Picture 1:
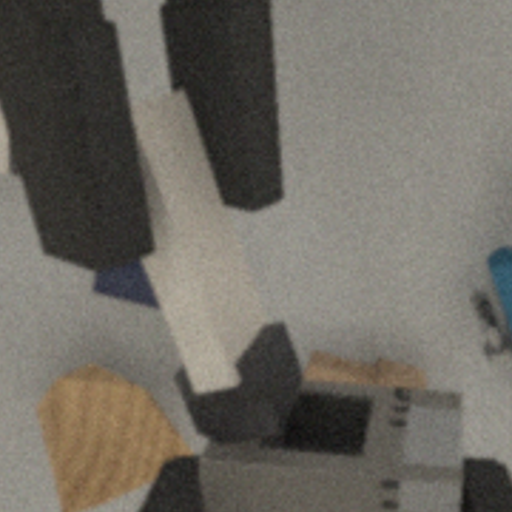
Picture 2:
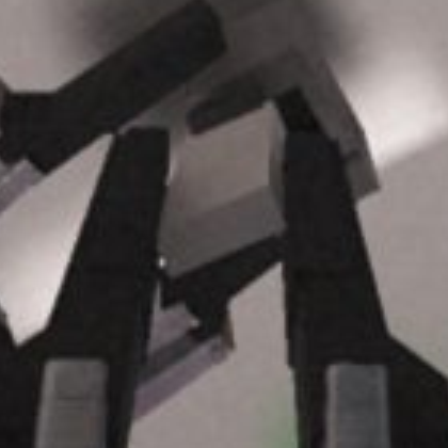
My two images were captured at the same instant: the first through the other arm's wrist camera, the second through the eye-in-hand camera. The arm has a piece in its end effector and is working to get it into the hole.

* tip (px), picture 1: (259, 422)
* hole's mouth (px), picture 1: (319, 420)
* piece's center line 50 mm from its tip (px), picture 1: (157, 156)
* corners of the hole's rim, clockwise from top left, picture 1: (284, 390), (371, 398), (360, 454), (261, 446)
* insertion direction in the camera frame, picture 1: [-0.04, 0.92, 0.40]
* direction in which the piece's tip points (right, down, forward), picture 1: [0.28, 0.92, 0.28]
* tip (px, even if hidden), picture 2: (239, 116)
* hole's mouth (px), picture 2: (279, 133)
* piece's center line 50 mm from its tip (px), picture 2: (223, 208)
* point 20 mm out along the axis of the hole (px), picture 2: (286, 193)
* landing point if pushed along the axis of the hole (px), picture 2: (239, 110)
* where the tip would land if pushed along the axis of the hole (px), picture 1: (260, 433)

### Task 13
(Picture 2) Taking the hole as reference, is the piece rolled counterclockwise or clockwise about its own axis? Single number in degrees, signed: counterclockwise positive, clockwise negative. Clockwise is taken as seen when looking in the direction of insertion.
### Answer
-4

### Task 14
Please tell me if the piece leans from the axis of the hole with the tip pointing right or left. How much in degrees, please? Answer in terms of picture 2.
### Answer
right, 3 degrees

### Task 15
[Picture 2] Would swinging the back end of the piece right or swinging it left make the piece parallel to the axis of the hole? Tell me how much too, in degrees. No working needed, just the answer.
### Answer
right, 3 degrees

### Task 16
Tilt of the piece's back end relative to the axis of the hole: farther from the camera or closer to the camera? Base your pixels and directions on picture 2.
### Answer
closer

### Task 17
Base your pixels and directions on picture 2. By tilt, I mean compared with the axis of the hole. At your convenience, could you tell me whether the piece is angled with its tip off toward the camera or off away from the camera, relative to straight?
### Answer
Away

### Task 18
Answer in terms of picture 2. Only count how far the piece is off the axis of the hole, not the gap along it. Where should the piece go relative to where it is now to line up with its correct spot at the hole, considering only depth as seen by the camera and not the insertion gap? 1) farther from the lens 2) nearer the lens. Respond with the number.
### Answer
1

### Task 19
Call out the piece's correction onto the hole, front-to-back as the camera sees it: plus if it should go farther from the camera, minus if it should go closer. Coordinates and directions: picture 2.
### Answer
+7.1 mm

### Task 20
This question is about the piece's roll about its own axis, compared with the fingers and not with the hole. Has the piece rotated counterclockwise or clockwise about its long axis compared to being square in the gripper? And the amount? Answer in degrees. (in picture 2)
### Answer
counterclockwise, 26 degrees

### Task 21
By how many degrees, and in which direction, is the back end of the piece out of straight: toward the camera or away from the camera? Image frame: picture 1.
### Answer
9°, away from the camera

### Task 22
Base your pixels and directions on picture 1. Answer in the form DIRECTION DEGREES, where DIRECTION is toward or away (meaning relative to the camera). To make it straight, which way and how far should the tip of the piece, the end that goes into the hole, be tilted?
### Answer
away 9
